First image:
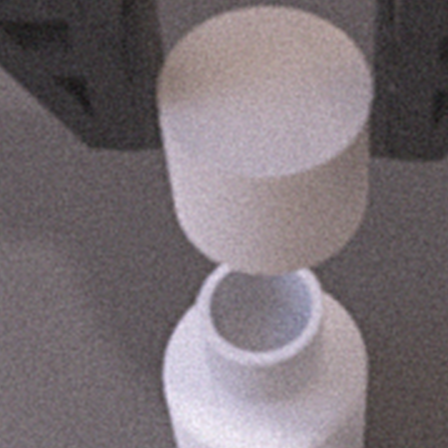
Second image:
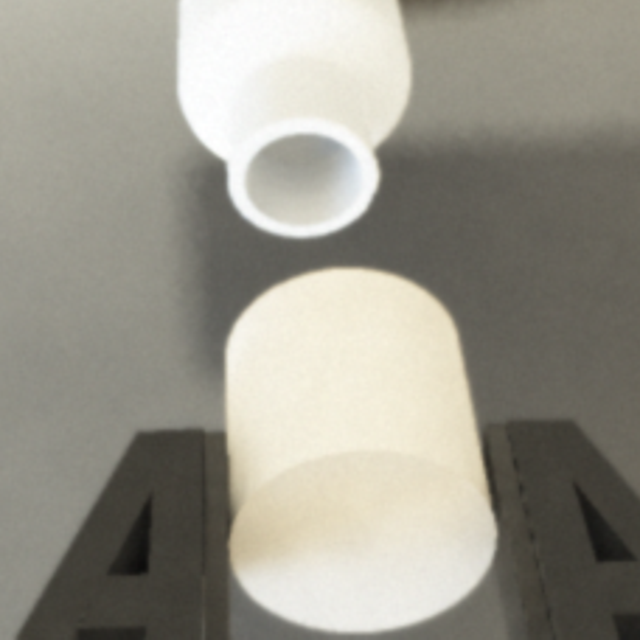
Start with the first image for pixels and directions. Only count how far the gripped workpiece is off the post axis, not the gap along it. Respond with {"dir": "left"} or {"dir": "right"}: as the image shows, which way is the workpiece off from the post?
{"dir": "right"}

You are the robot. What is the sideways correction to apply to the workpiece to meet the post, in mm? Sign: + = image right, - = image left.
-2 mm

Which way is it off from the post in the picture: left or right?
Right
